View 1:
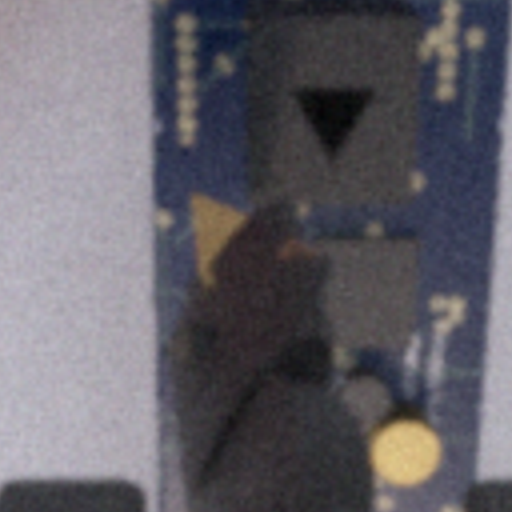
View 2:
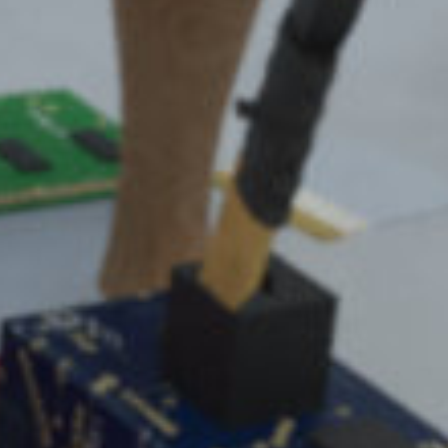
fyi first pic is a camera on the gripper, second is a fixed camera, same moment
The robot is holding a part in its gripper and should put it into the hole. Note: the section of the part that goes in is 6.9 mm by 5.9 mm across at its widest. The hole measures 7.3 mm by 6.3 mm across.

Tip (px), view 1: [219, 228]
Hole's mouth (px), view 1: [333, 114]
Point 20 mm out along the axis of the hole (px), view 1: [352, 167]
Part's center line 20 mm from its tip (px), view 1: [242, 346]
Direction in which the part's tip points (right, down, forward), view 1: [-0.08, -0.58, 0.81]
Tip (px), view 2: [229, 292]
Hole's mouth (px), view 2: [254, 281]
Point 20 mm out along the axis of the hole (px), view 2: [274, 120]
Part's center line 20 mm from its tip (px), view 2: [279, 137]
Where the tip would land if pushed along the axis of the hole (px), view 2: [226, 322]
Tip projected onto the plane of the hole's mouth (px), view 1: [219, 217]

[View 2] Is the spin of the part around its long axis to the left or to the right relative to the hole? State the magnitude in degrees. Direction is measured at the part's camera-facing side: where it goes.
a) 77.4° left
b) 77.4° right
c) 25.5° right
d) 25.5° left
d

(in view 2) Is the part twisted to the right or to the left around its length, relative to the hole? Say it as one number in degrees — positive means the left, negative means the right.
25.5

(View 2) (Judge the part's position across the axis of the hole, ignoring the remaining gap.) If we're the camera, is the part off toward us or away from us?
toward us

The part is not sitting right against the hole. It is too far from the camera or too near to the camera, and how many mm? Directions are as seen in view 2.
Too near to the camera, by 12 mm.

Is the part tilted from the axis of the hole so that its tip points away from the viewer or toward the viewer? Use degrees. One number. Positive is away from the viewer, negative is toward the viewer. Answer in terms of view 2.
5.4

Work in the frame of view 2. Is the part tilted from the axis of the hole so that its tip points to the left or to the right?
Left

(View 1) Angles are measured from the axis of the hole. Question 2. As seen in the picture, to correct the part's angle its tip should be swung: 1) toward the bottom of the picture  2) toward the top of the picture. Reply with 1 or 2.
1

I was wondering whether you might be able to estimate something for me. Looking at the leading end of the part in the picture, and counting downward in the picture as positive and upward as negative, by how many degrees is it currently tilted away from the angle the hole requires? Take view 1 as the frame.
-9.9°
